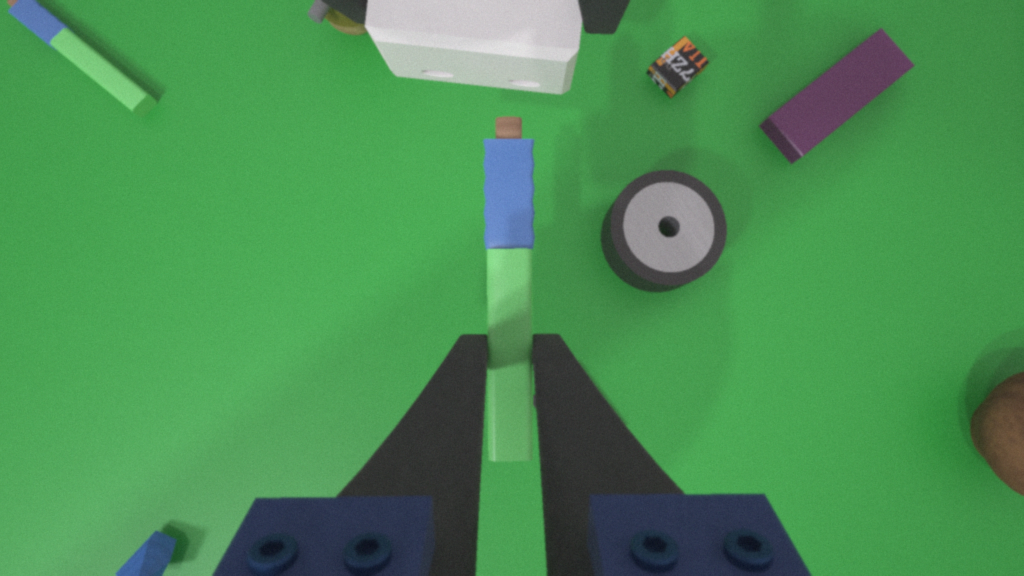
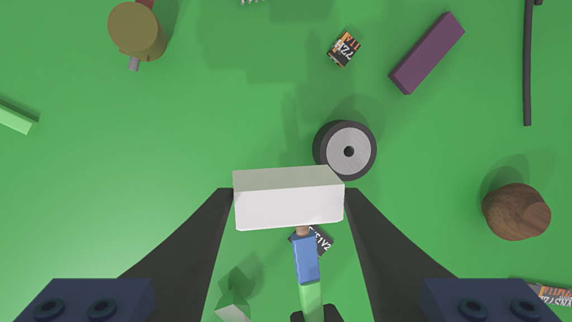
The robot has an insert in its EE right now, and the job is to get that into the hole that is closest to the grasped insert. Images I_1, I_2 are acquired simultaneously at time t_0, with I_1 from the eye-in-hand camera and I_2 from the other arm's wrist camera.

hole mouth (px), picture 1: (524, 83)
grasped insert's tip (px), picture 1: (508, 117)
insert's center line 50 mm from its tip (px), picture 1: (510, 357)
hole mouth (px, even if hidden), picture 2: (307, 207)
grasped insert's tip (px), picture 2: (301, 224)
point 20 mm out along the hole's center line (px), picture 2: (307, 249)
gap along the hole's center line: 7.6 mm
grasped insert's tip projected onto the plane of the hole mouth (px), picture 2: (302, 208)
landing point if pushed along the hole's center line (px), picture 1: (512, 81)
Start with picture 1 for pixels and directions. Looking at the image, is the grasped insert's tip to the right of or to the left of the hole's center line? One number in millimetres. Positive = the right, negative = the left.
-2.4
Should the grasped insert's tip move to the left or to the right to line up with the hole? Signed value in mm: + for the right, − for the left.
2.4
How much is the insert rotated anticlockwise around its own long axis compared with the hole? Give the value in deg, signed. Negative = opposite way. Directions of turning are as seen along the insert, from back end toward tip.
-1
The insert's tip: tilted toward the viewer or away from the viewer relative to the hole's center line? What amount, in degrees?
toward, 1°
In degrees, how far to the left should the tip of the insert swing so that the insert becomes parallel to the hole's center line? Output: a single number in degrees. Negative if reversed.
-7
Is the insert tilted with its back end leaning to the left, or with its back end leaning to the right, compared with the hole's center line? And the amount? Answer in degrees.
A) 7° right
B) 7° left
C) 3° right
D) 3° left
A
